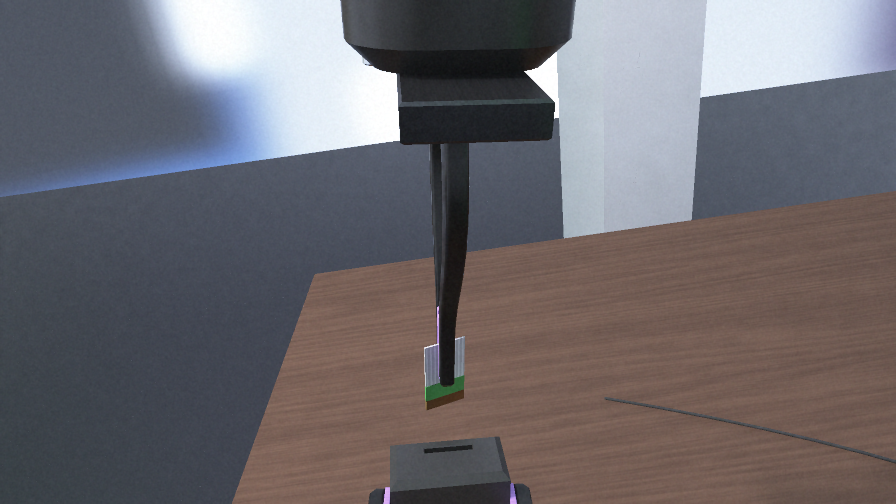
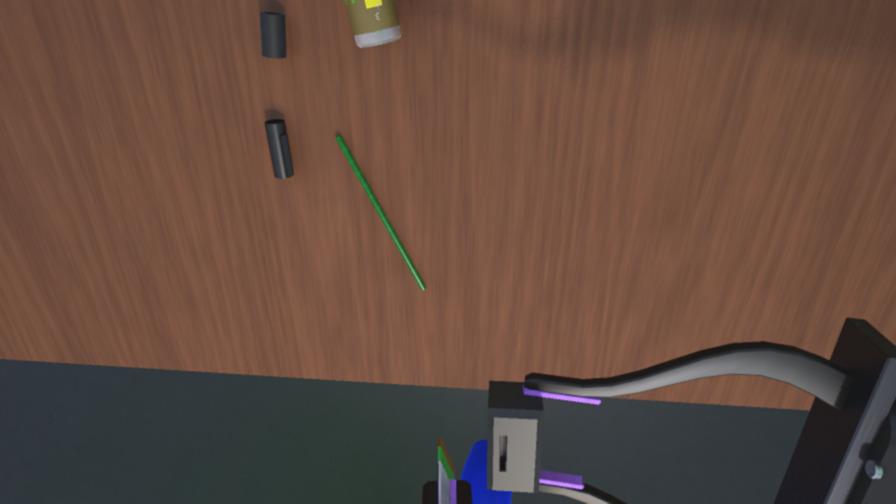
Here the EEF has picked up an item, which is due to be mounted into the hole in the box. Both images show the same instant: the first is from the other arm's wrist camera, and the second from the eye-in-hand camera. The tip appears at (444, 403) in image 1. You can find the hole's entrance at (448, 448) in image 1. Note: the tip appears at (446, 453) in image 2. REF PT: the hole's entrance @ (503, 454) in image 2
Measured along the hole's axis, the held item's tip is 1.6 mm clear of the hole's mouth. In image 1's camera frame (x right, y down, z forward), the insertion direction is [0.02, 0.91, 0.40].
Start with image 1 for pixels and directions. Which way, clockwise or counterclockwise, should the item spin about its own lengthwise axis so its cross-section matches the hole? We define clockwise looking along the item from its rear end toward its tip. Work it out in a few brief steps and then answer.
Across its tip, its midline runs from (426, 409) to (463, 397)
Matched to the hole, that would run from (424, 404) to (465, 402)
So it's rolled about 18° counterclockwise
Final answer: clockwise

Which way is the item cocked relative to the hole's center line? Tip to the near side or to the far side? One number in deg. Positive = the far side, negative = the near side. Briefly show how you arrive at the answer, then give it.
If it were straight, the item would be seen about 50° from end-on
It's seen about 43° from end-on
Its rear end leans 50 - 43 = 7° to the near side, so its tip points to the far side
Final answer: +7

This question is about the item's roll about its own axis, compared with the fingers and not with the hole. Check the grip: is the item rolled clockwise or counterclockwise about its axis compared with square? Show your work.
Across its tip, its midline runs from (426, 409) to (463, 397)
Square in the fingers, that would run from (424, 404) to (465, 402)
So it's rolled about 18° counterclockwise
Final answer: counterclockwise

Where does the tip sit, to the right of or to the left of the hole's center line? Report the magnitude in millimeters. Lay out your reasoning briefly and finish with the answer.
Tip at (444, 403), hole at (448, 448)
Gap along the axis ≈ 1.6 mm
Pushed straight in, it lands at (445, 407)
Its miss has a component of 2.5 px left
Scale that way ≈ 3.27 px/mm
Offset = 2.5 / 3.27 = 0.8 mm
Final answer: left, 0.8 mm

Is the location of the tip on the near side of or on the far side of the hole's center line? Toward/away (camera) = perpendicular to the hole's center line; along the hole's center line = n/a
far side

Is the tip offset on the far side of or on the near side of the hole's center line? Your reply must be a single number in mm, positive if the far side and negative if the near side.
+17.8
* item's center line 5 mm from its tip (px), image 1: (444, 392)
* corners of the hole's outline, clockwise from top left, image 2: (500, 436), (506, 436), (505, 471), (499, 471)
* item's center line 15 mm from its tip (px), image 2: (447, 490)
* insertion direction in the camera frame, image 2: [0.10, -0.38, 0.92]
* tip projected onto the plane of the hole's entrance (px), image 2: (446, 449)
